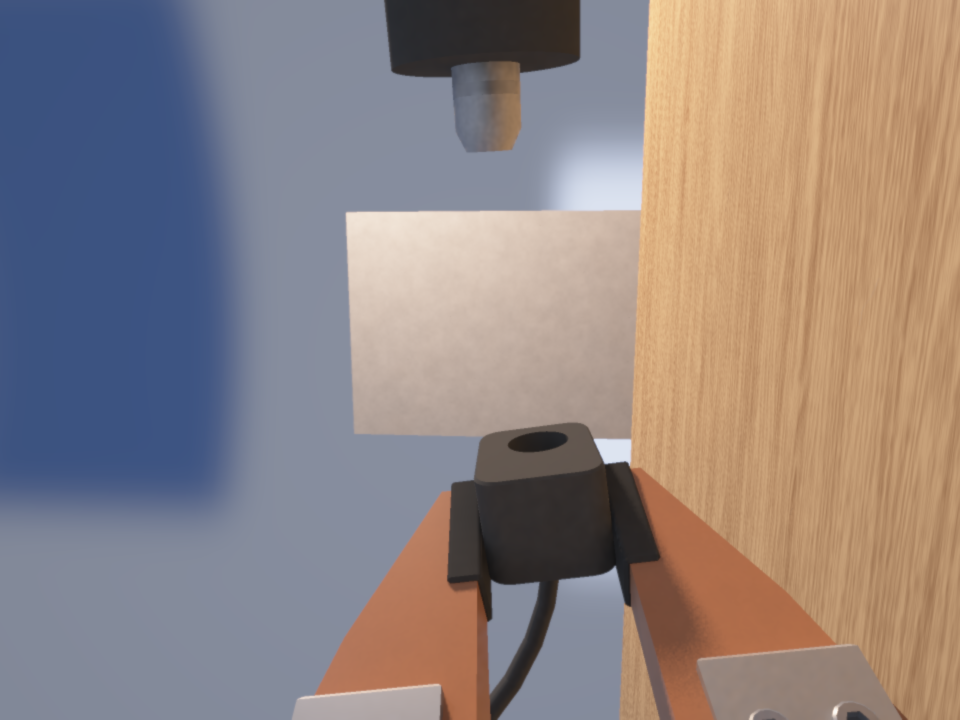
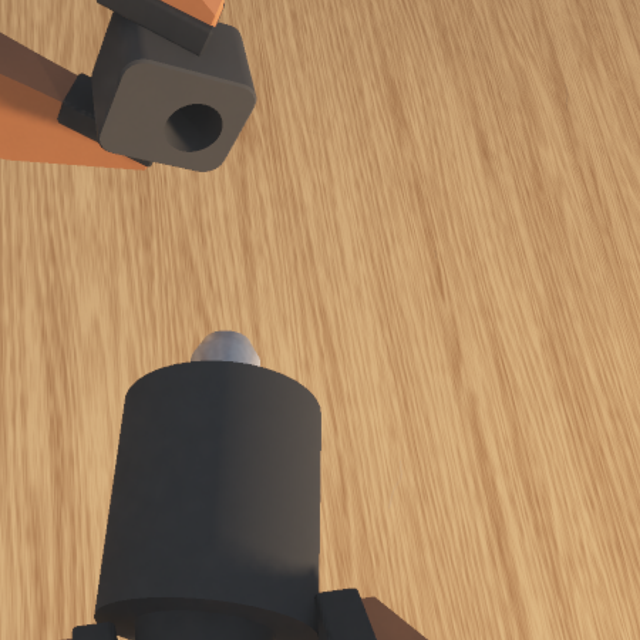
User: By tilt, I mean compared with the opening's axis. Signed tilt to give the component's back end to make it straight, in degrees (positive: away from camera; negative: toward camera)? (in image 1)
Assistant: +11°

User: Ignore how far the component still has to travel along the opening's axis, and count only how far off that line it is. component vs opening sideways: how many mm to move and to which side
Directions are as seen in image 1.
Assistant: 1.2 mm, right

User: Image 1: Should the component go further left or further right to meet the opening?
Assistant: right

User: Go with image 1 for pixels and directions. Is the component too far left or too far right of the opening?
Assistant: left

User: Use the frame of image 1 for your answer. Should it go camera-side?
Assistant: No.

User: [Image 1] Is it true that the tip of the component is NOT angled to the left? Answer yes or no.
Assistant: no

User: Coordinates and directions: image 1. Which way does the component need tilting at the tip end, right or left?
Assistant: Right
